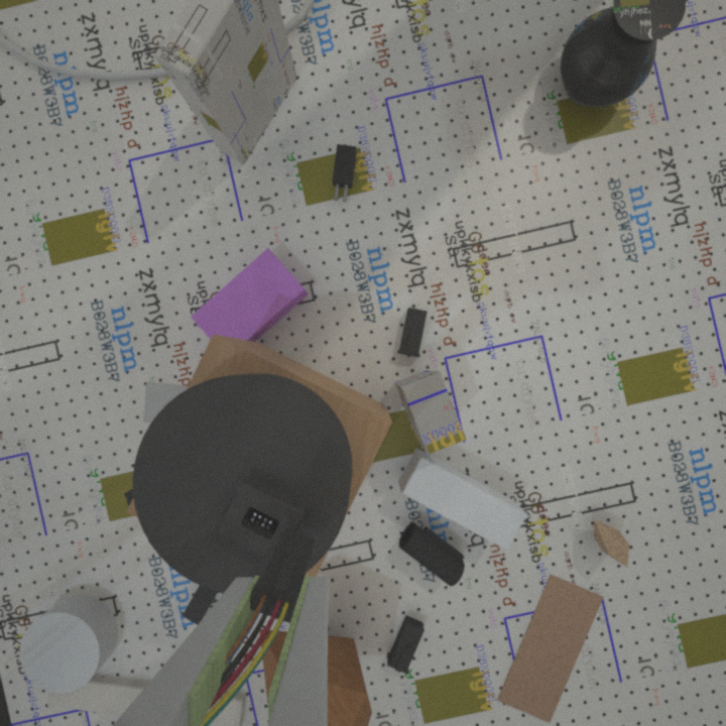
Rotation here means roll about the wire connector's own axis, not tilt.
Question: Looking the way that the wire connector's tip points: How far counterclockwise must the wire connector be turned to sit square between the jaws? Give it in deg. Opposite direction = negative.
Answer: 20
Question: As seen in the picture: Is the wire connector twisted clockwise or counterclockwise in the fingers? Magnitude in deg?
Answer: clockwise, 20°
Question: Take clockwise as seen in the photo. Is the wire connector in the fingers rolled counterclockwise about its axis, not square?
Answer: no
